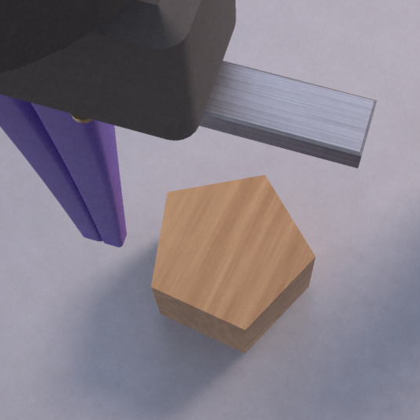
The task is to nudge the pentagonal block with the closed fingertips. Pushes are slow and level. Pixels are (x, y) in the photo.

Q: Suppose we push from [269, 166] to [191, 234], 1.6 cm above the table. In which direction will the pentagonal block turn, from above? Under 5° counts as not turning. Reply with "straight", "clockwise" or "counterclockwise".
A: counterclockwise
